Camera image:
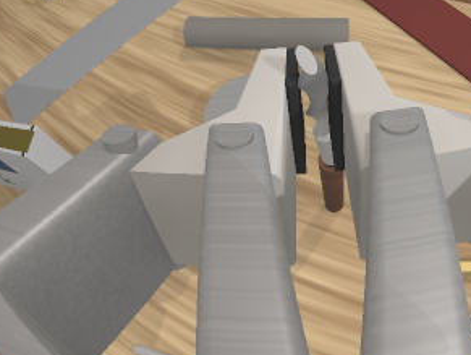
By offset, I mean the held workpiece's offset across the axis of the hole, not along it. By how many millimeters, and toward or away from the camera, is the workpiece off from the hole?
3.2 mm toward the camera.
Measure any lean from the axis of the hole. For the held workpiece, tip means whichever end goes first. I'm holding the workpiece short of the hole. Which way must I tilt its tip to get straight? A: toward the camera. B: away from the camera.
A
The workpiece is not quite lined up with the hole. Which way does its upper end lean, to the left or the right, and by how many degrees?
To the left, 2°
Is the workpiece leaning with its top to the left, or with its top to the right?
Top to the left
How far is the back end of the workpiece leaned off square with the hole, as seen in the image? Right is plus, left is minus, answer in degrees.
-2°
